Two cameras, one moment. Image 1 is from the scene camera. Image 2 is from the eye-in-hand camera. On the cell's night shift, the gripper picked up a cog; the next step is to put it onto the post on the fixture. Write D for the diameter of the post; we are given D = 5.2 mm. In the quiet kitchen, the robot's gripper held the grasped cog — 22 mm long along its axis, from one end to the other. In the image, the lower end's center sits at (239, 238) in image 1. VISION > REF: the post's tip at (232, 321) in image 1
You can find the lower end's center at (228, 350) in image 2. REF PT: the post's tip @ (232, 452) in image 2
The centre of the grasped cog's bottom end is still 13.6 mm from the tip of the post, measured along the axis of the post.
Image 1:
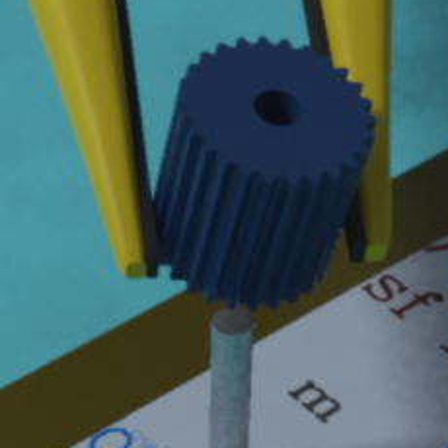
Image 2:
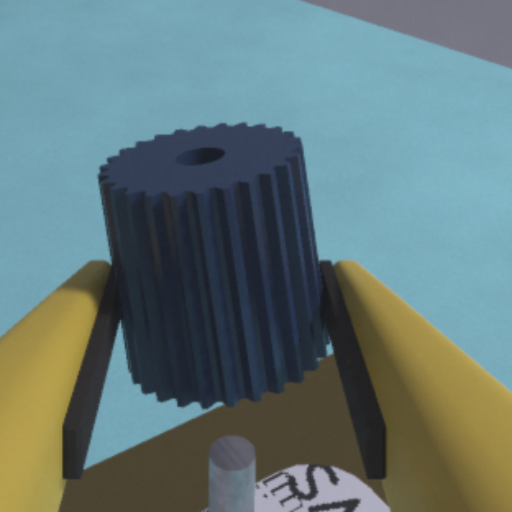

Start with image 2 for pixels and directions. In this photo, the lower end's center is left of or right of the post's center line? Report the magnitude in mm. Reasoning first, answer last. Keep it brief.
Lower end at (228, 350), post at (232, 452)
Gap along the axis ≈ 13.6 mm
Pushed straight on, it lands at (228, 450)
Its miss has a component of 3.6 px left
Scale that way ≈ 8.81 px/mm
Offset = 3.6 / 8.81 = 0.4 mm
Final answer: left, 0.4 mm
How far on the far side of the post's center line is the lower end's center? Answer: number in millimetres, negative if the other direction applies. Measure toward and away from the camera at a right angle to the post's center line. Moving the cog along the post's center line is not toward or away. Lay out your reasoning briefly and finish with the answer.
Image 2: lower end at (228, 350), post at (232, 452)
Image 1: lower end at (239, 238), post at (232, 321)
Let g be the gap along the axis, d the offset away from image 2's camera, and s the offset to the right in image 2
s ≈ -0.4 mm
In image 2 it looks 10.1 mm out along the axis: 0.72 g + 0.69 d = 10.1
In image 1 it looks 9.9 mm out along the axis: 0.74 g - 0.66 d - 0.1 s = 9.9
Solving: g = 13.7 mm, d = 0.4 mm
Final answer: 0.4
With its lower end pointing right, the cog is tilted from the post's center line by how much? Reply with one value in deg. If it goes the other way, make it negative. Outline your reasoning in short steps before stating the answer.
Lower end at (228, 350)
20 mm back along its center line: (203, 176)
If it were straight, that would be at (229, 190)
The difference has a component of 27.0 px left
At about 9.42 px/mm, that's 27.0 / 9.42 = 2.9 mm
Its upper end leans asin(2.9 / 20) = 8° that way, so its lower end points right
Final answer: 8
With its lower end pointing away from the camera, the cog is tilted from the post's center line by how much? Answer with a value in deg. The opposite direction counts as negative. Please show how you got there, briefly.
If it were straight, the cog would be seen about 51° from end-on
It's seen about 62° from end-on
Its upper end leans 62 - 51 = 11° away from the camera, so its lower end points toward the camera
Final answer: -11
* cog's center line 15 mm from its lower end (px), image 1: (264, 152)
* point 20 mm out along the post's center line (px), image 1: (236, 193)
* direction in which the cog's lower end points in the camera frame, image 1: [-0.16, 0.59, 0.79]
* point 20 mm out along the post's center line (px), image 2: (232, 302)
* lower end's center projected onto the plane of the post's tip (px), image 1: (236, 323)
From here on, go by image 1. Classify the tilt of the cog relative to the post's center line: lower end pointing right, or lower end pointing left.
left
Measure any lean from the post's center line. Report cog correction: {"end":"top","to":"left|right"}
{"end":"top","to":"left"}
